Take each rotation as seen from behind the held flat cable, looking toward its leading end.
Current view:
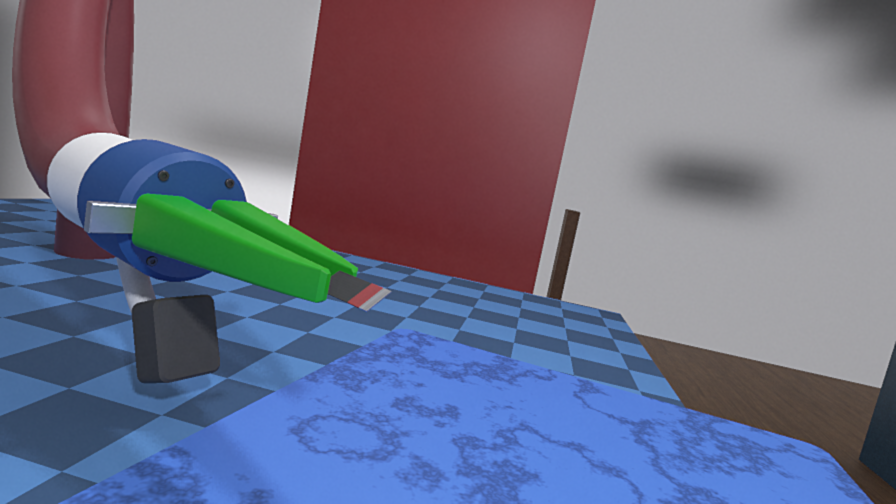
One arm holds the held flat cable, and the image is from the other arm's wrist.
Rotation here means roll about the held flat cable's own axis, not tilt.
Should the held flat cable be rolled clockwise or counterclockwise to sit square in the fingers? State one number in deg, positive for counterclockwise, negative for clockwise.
+29

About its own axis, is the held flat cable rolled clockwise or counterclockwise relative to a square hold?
clockwise
